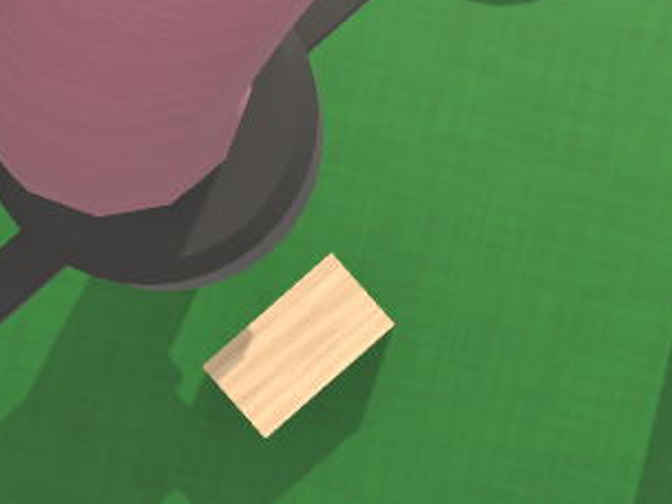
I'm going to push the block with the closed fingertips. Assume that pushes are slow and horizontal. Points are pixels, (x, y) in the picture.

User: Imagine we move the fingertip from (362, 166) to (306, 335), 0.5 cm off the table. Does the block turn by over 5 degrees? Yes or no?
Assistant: No
